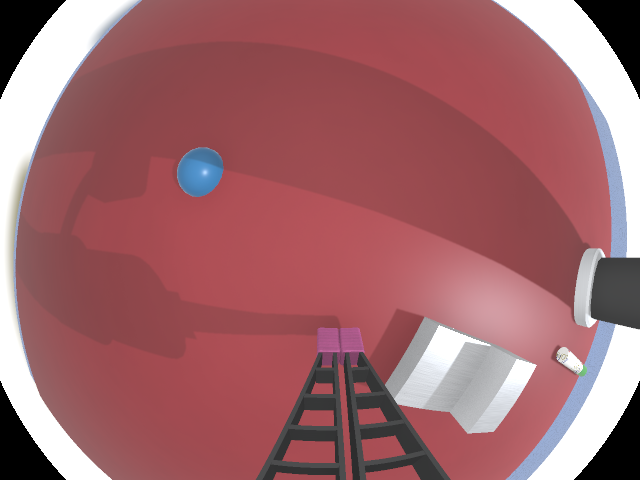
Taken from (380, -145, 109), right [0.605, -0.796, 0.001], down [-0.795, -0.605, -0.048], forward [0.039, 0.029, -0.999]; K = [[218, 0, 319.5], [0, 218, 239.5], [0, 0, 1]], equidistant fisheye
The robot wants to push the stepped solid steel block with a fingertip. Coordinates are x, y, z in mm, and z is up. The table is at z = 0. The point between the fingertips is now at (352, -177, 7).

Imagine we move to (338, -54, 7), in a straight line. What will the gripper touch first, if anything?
Nothing

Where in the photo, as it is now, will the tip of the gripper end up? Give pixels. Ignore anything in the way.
(155, 212)

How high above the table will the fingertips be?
7 mm
